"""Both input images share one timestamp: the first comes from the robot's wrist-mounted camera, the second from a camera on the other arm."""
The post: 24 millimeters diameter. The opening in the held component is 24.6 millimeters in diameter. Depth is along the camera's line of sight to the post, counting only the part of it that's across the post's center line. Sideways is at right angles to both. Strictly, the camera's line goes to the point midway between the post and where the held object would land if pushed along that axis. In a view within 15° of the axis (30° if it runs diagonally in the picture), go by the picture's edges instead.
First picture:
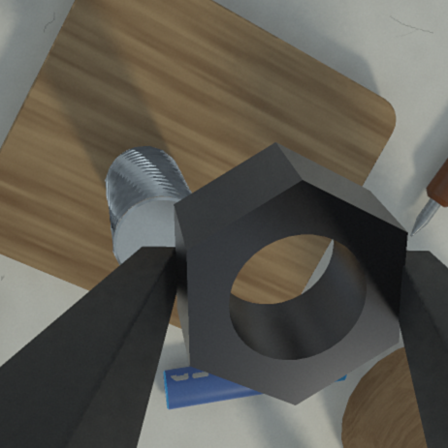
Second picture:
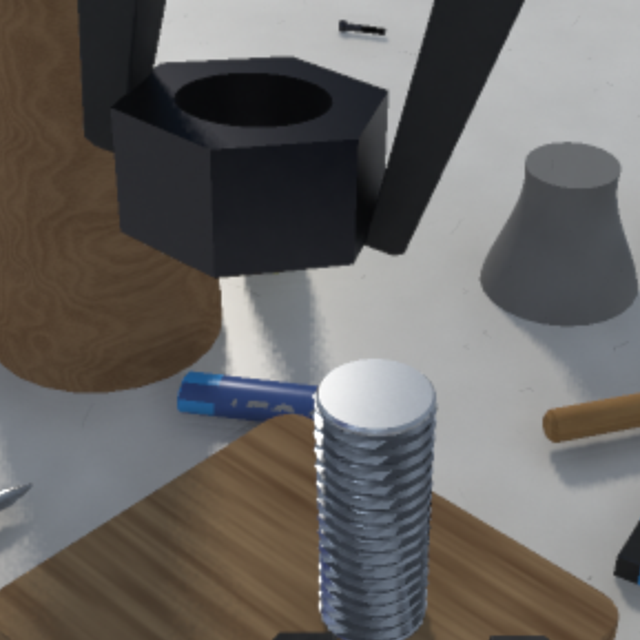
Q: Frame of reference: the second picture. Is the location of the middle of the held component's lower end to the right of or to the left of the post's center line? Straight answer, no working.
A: left
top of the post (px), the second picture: (376, 392)

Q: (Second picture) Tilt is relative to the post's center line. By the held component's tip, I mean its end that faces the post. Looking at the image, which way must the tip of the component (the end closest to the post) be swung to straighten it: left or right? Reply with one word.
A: right

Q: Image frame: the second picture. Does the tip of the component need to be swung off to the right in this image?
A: Yes.
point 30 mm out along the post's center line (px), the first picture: (175, 289)
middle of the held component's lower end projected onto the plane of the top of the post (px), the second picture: (266, 412)
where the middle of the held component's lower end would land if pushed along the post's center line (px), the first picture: (236, 195)

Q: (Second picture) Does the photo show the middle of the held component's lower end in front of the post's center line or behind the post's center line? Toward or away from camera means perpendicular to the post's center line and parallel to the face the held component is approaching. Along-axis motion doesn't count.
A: in front

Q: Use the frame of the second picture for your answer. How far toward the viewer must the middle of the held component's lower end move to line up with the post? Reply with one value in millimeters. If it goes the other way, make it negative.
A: -6
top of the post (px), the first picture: (162, 243)

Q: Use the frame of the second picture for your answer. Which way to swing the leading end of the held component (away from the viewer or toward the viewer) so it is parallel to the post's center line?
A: away

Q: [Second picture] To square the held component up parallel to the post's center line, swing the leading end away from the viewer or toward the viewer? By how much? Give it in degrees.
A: 5.9 deg away
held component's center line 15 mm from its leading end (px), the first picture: (291, 284)
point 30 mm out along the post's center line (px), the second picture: (377, 255)
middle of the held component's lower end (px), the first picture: (273, 248)
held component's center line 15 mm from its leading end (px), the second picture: (254, 132)
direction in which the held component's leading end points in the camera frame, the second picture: [-0.05, 0.79, 0.60]
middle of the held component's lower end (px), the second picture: (255, 221)

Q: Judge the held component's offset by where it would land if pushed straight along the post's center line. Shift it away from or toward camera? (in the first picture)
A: Away

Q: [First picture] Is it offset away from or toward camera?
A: Toward

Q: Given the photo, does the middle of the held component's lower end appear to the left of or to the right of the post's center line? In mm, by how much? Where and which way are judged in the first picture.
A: 21 mm right

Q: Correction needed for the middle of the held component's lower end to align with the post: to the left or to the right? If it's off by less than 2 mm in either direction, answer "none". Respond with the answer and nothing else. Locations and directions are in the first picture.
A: left

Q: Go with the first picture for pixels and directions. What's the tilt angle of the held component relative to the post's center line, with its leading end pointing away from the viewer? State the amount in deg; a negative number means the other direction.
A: -5.6

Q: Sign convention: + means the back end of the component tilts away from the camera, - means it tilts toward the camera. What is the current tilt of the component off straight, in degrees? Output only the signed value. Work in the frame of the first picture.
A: +5.6
